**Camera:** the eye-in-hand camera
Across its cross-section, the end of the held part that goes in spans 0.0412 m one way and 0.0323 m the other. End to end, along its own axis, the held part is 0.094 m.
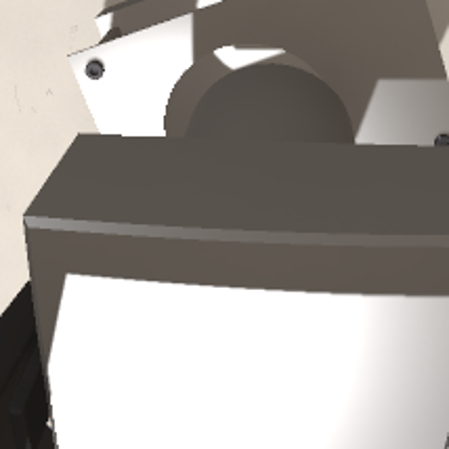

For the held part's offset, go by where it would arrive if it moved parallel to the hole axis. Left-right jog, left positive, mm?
5.2 mm
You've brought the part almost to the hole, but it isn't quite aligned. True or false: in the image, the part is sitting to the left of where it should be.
False
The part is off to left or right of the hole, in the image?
Right
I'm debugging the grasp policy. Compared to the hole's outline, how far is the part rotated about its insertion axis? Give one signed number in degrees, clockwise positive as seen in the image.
21°
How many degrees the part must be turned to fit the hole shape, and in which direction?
21° counterclockwise
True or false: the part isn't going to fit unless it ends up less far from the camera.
True
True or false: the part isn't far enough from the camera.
False
